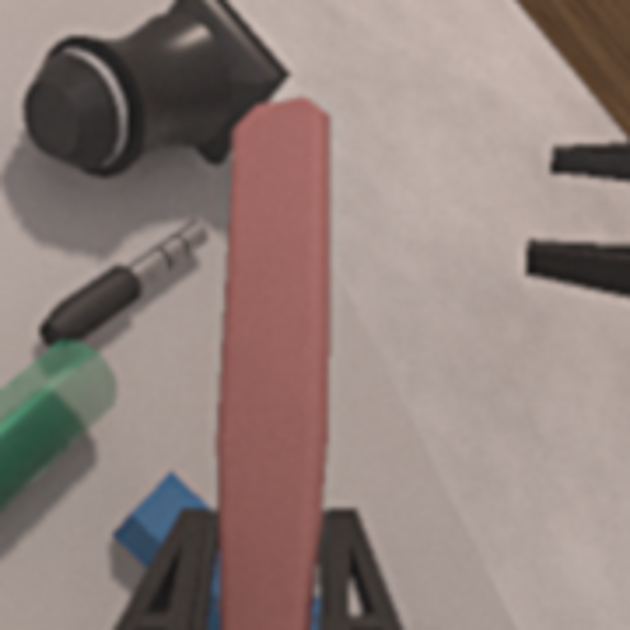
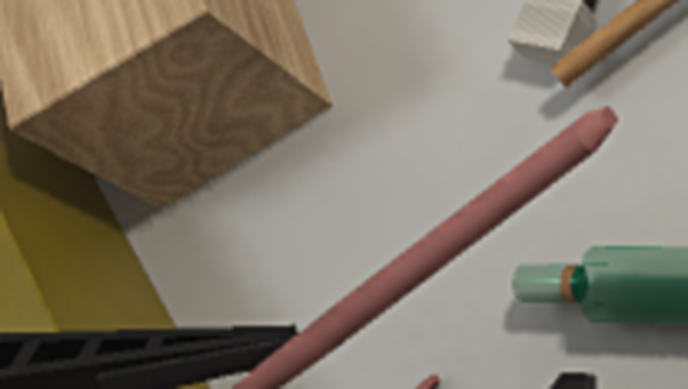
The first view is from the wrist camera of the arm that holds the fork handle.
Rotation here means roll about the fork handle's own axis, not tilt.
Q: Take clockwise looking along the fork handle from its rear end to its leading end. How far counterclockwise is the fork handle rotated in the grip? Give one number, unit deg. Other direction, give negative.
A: 17
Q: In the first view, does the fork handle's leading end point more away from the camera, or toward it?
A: Away
